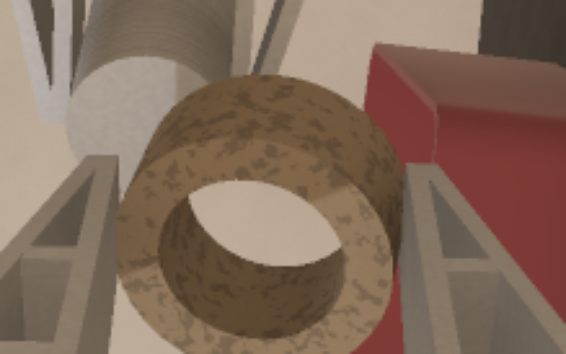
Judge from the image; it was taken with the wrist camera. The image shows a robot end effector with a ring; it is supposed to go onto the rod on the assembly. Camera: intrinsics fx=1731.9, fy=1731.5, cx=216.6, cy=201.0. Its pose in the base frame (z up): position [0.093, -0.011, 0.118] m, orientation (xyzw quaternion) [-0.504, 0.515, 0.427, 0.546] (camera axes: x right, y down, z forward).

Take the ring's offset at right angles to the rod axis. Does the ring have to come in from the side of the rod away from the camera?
Yes

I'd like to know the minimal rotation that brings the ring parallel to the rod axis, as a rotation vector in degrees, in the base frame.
[7, -6, 1]

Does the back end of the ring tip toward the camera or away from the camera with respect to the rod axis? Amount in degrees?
away, 1 deg

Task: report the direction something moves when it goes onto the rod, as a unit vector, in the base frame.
[0.64, 0.77, -0.01]

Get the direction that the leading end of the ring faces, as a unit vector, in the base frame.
[0.65, 0.74, -0.17]

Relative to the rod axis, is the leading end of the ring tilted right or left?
right

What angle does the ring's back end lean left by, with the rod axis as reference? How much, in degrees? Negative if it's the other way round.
9

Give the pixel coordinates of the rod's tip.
[146, 128]

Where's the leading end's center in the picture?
[274, 192]

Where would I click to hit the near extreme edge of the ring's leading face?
[286, 74]

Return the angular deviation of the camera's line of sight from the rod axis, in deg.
30 deg

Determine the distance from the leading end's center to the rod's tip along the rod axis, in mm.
7.7 mm

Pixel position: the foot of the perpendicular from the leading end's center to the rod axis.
[141, 166]

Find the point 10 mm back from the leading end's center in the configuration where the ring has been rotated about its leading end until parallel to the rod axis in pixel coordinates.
[273, 246]

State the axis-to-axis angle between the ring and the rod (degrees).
9 deg
